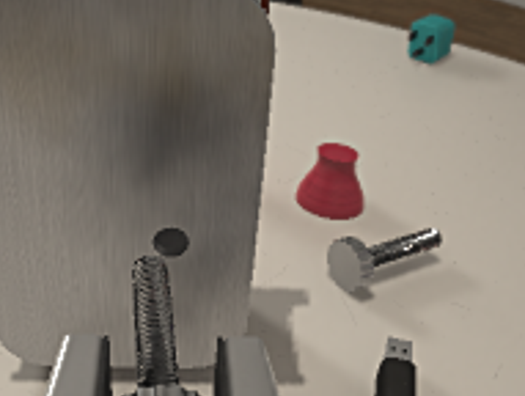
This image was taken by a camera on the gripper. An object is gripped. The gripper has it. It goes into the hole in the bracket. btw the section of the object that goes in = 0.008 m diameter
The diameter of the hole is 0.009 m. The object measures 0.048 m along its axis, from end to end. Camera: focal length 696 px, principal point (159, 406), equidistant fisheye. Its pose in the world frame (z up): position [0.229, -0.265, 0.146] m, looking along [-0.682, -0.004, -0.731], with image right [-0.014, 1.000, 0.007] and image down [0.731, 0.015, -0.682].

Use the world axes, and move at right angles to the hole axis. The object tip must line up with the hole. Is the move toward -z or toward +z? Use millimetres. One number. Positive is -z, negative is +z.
+8.1
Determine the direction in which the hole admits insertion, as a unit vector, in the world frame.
[-1.00, 0.00, 0.00]
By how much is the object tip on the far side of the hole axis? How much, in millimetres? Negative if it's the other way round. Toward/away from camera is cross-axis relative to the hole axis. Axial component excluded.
-8.1
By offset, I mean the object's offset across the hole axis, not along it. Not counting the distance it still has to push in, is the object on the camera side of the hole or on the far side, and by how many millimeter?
On the camera side, 8.1 mm.
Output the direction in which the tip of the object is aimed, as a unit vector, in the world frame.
[-1.00, -0.07, 0.06]
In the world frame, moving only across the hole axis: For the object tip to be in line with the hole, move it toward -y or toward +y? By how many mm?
4.7 mm +y
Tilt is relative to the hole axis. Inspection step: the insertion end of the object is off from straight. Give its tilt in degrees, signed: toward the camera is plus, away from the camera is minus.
3°
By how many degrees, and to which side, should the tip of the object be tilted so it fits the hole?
4° to the right
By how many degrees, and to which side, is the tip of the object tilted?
4° to the left
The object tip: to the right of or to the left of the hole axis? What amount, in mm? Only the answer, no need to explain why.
4.8 mm left
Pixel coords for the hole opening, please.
(171, 242)
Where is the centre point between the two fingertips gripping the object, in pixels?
(162, 379)
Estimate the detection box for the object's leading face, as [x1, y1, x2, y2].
[132, 254, 167, 281]
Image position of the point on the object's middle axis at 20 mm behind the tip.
(154, 332)
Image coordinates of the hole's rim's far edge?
(170, 257)
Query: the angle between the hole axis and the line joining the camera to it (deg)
33
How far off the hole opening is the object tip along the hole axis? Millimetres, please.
22.6 mm
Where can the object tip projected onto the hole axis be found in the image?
(170, 298)
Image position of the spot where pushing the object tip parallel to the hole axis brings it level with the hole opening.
(152, 214)
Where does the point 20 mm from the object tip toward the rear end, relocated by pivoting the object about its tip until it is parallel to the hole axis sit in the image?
(147, 327)
